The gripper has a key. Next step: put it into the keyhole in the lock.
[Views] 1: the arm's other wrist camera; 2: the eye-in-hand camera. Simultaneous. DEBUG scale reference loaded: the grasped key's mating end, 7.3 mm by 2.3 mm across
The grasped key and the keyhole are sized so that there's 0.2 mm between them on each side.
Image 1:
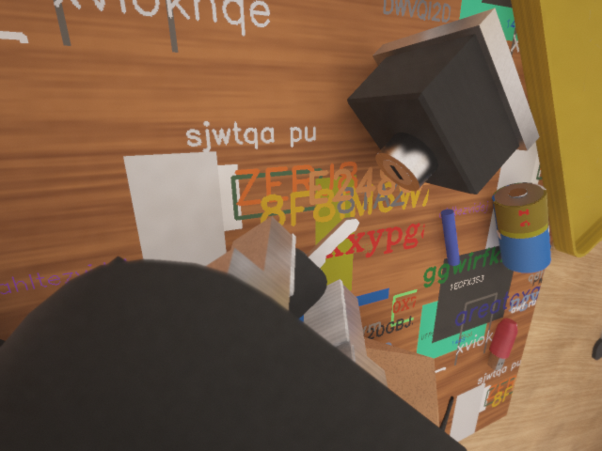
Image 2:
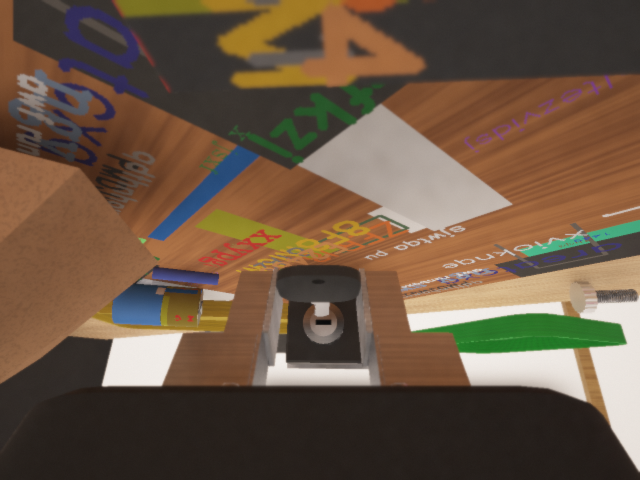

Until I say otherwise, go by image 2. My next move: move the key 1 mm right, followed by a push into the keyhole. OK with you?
Not yet. Swing the key's rear end 5 degrees down in the image, pivoting on its tip. Then make that move, and guide it straight in.
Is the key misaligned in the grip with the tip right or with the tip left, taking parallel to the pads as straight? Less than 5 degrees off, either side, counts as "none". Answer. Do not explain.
none
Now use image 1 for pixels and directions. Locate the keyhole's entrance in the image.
(396, 172)
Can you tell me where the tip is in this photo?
(356, 219)
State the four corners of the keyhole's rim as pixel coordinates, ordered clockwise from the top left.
(389, 164), (394, 165), (404, 180), (399, 178)
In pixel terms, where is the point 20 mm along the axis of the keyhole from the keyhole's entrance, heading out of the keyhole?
(361, 211)
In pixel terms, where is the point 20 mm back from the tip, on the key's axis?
(317, 257)
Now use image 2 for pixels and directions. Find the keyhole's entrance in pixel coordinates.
(323, 322)
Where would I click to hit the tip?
(320, 313)
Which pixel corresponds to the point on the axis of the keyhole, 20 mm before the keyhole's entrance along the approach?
(322, 315)
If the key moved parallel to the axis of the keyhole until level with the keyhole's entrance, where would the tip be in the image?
(321, 322)
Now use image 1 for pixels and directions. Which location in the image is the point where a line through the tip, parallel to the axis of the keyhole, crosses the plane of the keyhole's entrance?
(397, 174)
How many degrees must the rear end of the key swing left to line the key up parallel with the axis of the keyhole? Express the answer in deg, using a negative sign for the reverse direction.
-4
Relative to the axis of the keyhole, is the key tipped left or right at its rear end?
Left
